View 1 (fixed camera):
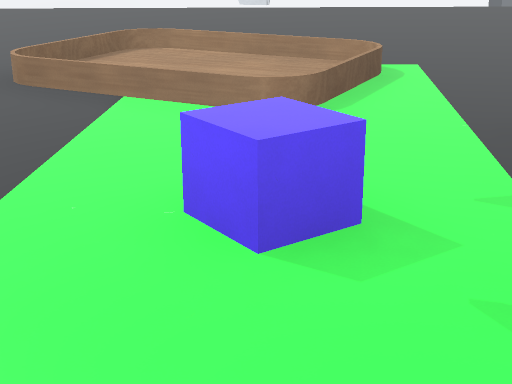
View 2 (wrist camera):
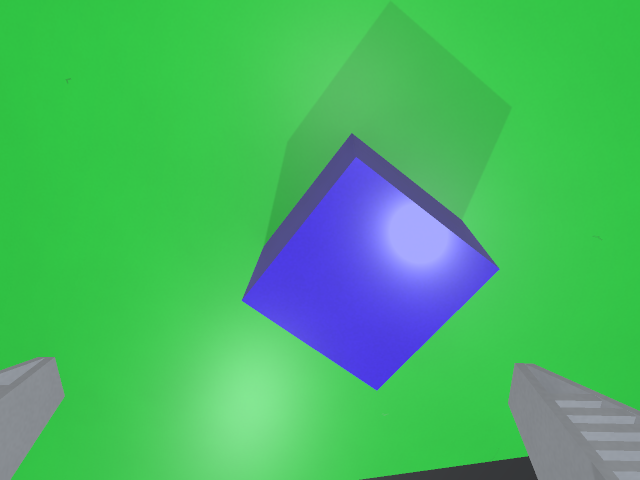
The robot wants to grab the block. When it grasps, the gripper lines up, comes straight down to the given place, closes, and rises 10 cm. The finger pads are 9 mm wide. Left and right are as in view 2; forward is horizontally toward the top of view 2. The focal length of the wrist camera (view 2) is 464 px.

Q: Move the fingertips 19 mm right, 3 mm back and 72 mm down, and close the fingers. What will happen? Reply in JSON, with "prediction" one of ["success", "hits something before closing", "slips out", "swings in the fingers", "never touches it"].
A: {"prediction": "success"}

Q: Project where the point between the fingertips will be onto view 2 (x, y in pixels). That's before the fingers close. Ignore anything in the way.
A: (366, 247)

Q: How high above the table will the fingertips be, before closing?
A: 7 mm

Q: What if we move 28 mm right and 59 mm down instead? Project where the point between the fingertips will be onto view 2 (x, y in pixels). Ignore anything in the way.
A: (398, 253)
